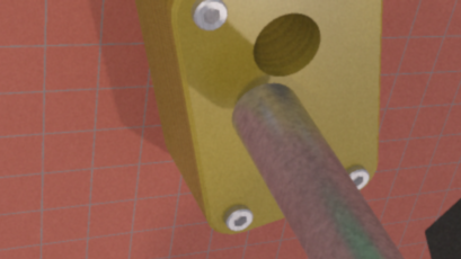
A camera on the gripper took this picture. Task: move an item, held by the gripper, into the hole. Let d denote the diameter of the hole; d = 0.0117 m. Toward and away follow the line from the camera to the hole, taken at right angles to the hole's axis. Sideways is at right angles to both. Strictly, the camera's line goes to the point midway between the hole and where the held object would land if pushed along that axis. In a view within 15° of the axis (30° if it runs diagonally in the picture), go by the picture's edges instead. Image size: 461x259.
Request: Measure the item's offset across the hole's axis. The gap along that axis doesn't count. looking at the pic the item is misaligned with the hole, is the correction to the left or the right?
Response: to the right
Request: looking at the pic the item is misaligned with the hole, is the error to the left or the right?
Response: to the left
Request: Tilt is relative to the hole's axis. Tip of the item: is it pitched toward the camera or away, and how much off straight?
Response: Away, 2°
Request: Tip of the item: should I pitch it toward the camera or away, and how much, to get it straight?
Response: Toward, 2°
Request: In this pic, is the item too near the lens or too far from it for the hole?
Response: Too far
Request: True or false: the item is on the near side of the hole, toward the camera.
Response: False
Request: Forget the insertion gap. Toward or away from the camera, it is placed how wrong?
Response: Too far away from the camera
